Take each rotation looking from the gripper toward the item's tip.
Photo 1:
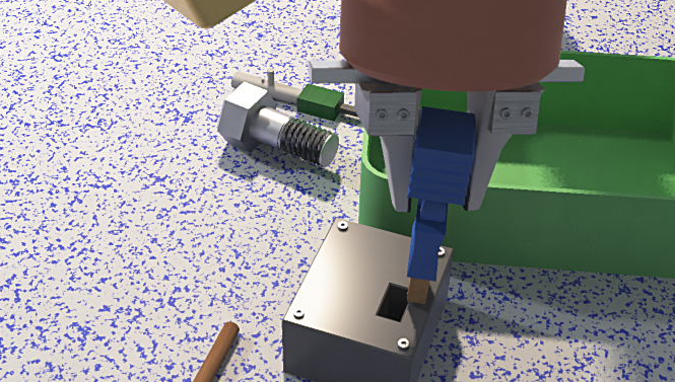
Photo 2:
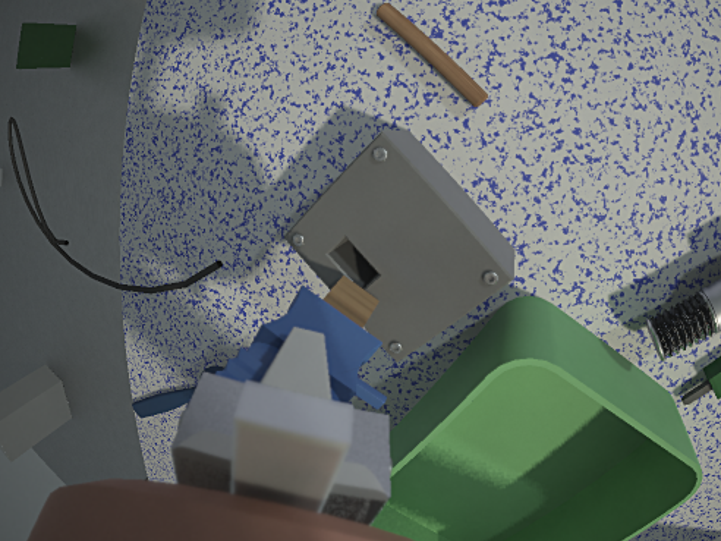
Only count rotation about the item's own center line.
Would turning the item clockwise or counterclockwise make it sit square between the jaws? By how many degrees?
Counterclockwise, 15°
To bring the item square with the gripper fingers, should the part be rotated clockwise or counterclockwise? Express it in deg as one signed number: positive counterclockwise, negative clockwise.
15
